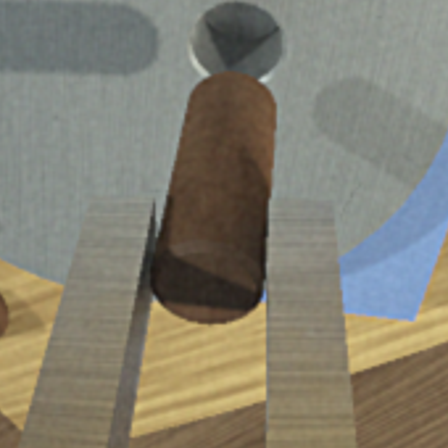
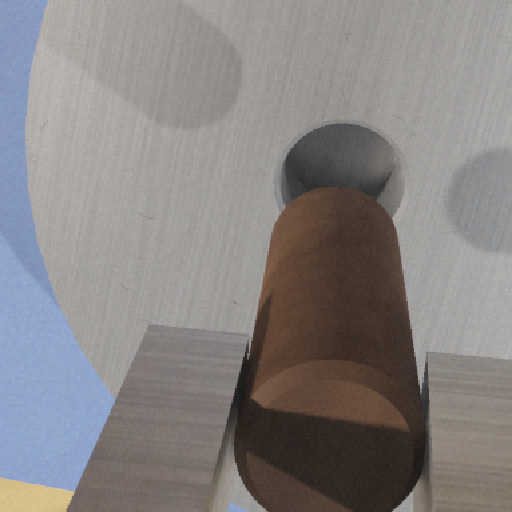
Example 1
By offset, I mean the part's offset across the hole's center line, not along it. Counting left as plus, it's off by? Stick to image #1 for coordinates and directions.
-1.0 mm
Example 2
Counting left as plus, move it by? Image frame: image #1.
1.0 mm
